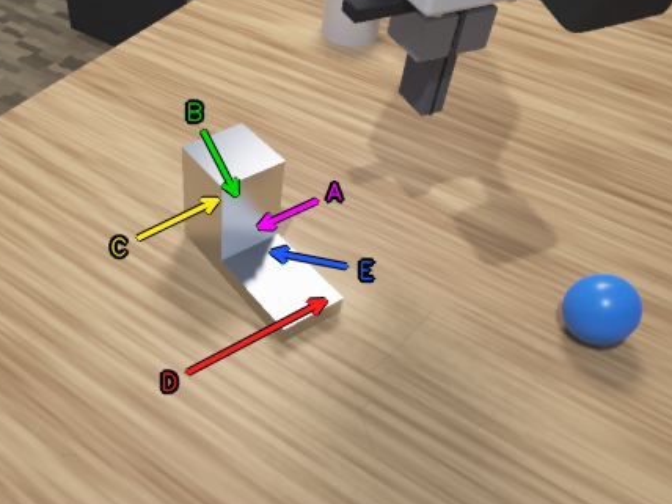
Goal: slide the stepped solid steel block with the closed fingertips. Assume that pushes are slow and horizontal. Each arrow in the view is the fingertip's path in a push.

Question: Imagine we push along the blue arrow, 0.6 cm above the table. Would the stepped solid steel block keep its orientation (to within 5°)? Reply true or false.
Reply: false
